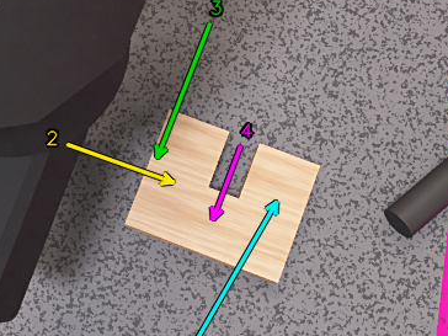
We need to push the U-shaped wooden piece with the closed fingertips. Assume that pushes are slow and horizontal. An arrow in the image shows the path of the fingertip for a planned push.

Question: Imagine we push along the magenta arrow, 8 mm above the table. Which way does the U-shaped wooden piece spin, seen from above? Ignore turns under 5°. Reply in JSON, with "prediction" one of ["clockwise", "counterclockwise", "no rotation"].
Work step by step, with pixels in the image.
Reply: The push goes from [240, 146] to [213, 218].
In the image, it goes mostly down.
The center of mass is at [220, 199].
The push's line passes through the center of mass.
Pushing down, through the center of mass, slides it with almost no turn.
Answer: {"prediction": "no rotation"}
